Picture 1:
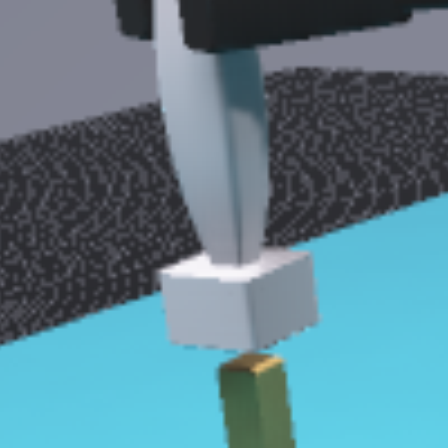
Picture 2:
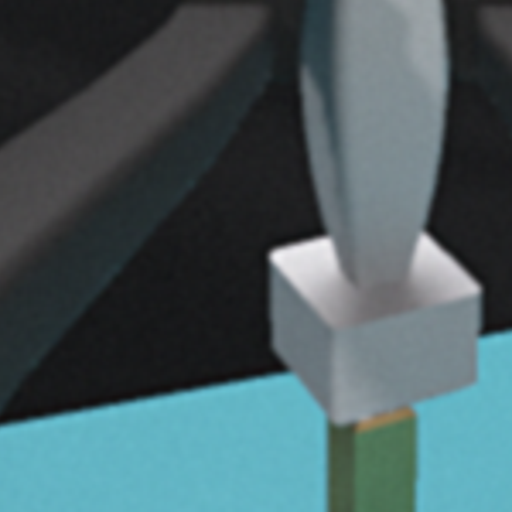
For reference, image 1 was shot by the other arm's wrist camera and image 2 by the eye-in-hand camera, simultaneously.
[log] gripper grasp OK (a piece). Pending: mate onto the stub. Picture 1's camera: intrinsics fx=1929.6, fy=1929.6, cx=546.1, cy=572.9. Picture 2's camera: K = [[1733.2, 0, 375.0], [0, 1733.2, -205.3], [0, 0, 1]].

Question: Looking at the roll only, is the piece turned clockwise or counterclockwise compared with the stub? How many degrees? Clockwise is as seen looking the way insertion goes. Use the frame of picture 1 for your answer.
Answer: 0°

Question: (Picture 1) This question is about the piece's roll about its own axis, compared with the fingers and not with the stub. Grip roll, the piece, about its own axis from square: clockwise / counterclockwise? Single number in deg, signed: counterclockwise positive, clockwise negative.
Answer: 26
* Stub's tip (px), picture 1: [249, 359]
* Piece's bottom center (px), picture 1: [245, 333]
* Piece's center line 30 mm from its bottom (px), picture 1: [211, 84]
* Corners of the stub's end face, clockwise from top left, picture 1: [222, 363], [246, 352], [276, 355], [253, 367]
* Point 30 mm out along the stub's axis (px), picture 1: [215, 113]
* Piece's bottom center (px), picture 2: [373, 365]
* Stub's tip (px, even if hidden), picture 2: [371, 398]
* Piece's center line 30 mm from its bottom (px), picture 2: [373, 39]
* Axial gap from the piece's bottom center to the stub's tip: 0.0033 m
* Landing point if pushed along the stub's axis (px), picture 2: [373, 398]
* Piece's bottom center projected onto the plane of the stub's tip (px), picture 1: [249, 359]
